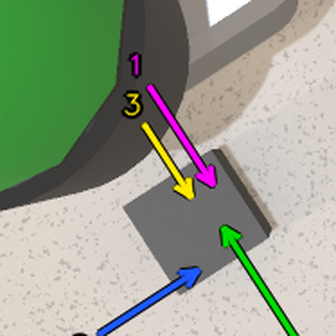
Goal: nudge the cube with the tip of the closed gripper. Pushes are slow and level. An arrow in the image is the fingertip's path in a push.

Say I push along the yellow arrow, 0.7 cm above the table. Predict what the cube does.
It slides along with almost no turn.
